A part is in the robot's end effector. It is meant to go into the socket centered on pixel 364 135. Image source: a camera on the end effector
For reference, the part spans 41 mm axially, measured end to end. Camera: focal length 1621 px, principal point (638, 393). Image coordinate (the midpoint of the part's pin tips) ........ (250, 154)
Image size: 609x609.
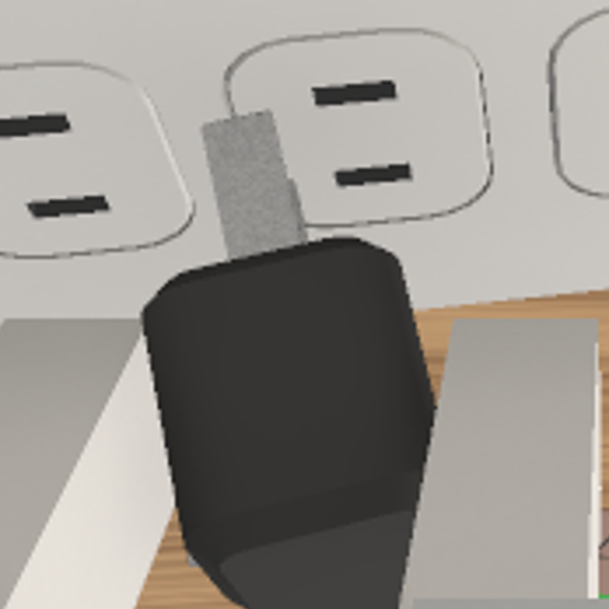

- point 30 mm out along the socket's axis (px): (383, 409)
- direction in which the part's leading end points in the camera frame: [-0.27, -0.90, 0.34]
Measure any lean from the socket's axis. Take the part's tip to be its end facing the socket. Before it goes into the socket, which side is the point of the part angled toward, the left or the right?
It's angled toward the left.
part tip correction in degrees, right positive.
9
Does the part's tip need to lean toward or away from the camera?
It needs to lean away from the camera.
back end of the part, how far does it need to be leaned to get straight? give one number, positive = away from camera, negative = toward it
-7°
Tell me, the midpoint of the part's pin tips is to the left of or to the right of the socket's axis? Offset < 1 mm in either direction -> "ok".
left
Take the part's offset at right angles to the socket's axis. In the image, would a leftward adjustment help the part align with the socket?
No
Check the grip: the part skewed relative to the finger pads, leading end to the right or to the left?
left
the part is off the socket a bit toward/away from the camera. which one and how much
toward, 1.7 mm
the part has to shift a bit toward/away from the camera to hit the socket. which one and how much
away, 1.7 mm
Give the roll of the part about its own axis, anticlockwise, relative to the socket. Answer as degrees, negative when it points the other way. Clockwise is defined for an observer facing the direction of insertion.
0
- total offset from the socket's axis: 10.8 mm
